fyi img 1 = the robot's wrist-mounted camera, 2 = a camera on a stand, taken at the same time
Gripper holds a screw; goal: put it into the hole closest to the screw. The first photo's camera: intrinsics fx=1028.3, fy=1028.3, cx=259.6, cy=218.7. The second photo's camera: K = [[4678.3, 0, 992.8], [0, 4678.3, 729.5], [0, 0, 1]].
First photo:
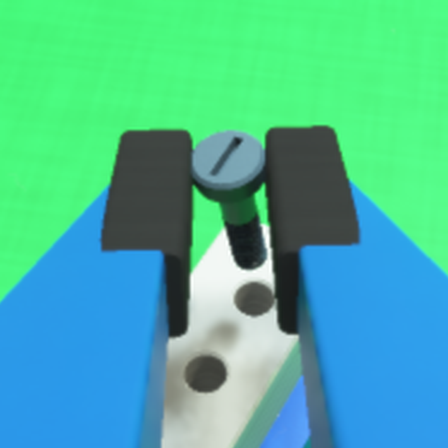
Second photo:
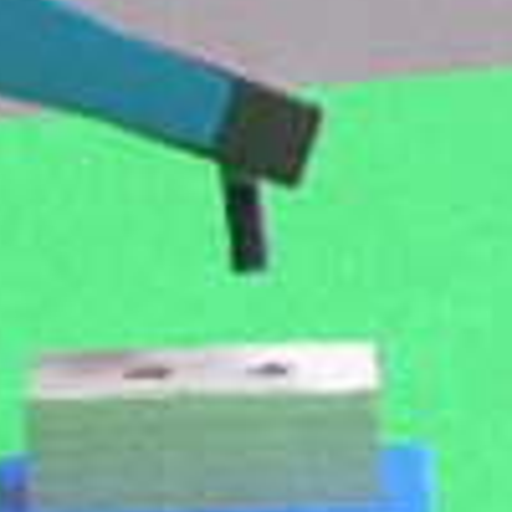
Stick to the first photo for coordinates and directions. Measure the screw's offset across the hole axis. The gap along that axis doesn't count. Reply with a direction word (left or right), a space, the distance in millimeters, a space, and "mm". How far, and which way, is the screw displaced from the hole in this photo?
left 0.7 mm

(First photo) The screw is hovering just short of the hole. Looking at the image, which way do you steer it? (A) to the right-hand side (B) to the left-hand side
A

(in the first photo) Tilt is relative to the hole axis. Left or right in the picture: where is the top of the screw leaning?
Left

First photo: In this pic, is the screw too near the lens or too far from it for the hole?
Too near

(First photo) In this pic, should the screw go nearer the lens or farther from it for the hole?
Farther

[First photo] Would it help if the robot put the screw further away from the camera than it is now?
Yes
